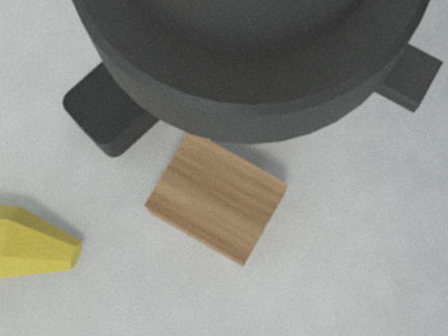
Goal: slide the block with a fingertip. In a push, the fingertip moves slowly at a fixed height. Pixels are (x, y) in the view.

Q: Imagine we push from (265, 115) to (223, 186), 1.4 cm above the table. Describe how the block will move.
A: It slides along with almost no turn.
